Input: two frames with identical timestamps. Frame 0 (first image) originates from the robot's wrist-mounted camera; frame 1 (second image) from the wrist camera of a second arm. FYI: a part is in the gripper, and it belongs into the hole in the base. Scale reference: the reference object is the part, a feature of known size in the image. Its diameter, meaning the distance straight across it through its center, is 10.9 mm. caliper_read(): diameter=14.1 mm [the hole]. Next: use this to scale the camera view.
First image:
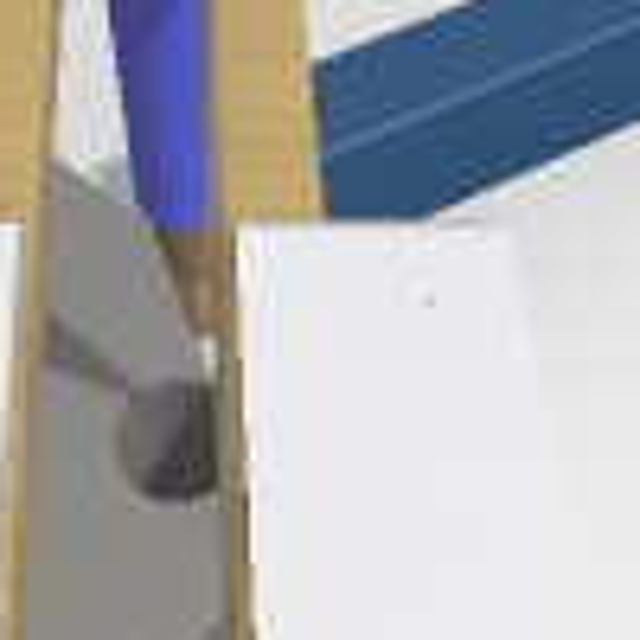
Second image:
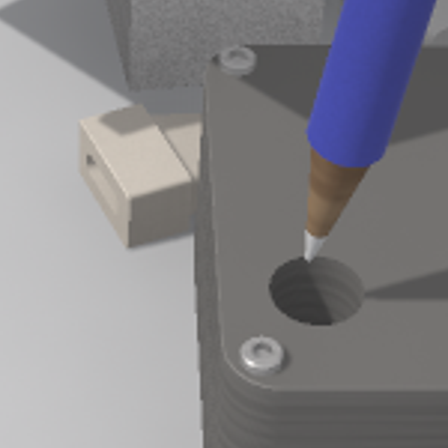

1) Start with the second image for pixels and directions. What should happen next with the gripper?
Swing the part's rear end 7 degrees left, pivoting on its lower end. Shift the part 2 mm right and 4 mm farther from the camera. Then push it straight in.

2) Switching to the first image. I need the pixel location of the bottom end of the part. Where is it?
(210, 368)

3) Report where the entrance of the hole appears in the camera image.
(178, 438)

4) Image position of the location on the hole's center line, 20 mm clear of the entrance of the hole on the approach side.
(169, 315)

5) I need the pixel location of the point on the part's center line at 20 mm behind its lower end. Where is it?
(190, 222)

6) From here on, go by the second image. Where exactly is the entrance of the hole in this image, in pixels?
(316, 290)

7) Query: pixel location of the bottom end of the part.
(308, 258)

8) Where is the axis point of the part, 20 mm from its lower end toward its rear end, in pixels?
(339, 160)

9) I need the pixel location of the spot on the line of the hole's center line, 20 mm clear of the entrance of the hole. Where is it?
(329, 192)

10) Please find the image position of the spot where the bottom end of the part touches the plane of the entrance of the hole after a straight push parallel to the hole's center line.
(302, 306)

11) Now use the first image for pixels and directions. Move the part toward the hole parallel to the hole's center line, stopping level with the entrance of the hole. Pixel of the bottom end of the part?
(213, 429)
